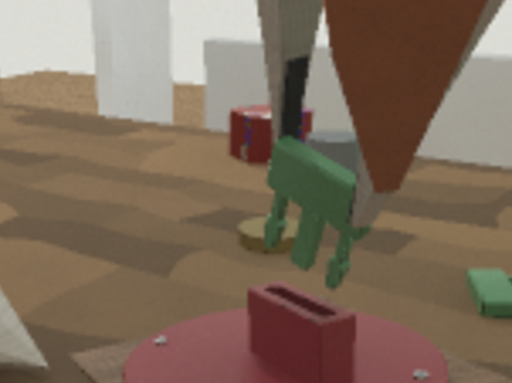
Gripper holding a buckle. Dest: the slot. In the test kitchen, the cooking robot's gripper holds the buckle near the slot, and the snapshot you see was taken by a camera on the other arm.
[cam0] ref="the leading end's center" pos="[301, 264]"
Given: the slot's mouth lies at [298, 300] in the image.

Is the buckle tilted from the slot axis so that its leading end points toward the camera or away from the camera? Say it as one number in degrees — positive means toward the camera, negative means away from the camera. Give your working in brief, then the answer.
If it were straight, the buckle would be seen about 73° from end-on
It's seen about 53° from end-on
Its rear end leans 73 - 53 = 20° toward the camera, so its leading end points away from the camera
Answer: -20
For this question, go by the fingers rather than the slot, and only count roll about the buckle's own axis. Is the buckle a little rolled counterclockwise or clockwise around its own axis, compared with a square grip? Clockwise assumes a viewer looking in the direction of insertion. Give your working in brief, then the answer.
Across its leading end, its midline runs from [267, 241] to [336, 288]
Square in the fingers, that would run from [277, 238] to [326, 292]
So it's rolled about 17° counterclockwise
Answer: Counterclockwise
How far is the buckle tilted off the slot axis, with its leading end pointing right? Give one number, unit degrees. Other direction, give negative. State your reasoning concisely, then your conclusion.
Leading end at [301, 264]
30 mm back along its center line: [322, 183]
If it were straight, that would be at [301, 168]
The difference has a component of 20.4 px right
At about 3.4 px/mm, that's 20.4 / 3.4 = 6.0 mm
Its rear end leans asin(6.0 / 30) = 12° that way, so its leading end points left
Answer: -12
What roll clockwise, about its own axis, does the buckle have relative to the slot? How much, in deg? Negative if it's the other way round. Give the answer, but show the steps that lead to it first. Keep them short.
Across its leading end, its midline runs from [267, 241] to [336, 288]
Matched to the slot, that would run from [278, 238] to [326, 292]
So it's rolled about 17° counterclockwise
Answer: -17
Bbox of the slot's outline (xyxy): [262, 285, 339, 317]
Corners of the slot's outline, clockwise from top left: [262, 288], [277, 285], [339, 313], [322, 317]
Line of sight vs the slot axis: 71°
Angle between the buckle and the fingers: 7°
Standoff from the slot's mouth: 9.8 mm
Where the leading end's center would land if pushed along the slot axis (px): [301, 293]
